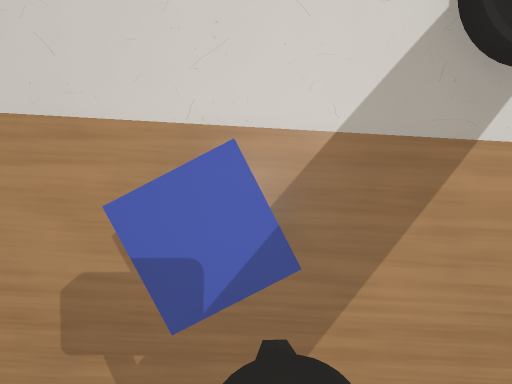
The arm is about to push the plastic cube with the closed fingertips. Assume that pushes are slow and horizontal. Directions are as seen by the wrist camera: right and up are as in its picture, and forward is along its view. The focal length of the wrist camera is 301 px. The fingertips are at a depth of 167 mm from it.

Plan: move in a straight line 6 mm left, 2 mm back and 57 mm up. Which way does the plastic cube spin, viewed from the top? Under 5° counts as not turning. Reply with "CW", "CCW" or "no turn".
CCW
